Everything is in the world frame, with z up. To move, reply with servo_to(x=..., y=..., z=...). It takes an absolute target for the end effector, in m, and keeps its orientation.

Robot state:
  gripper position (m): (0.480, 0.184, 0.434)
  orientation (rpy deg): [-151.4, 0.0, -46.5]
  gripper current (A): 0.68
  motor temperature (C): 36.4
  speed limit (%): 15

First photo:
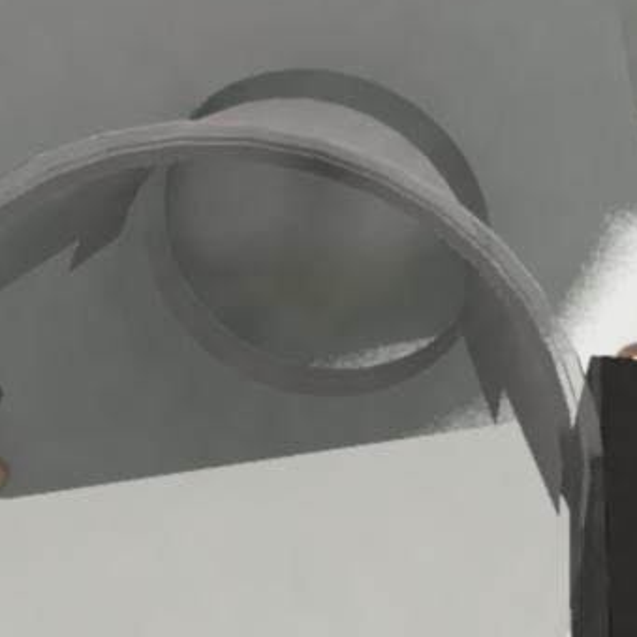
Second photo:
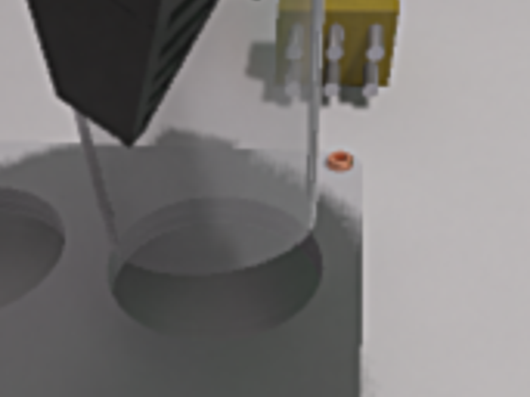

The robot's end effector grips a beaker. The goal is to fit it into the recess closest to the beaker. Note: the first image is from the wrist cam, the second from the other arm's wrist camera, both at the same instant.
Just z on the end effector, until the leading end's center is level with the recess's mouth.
servo_to(x=0.480, y=0.184, z=0.422)
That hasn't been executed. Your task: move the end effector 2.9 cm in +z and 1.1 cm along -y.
servo_to(x=0.480, y=0.173, z=0.463)
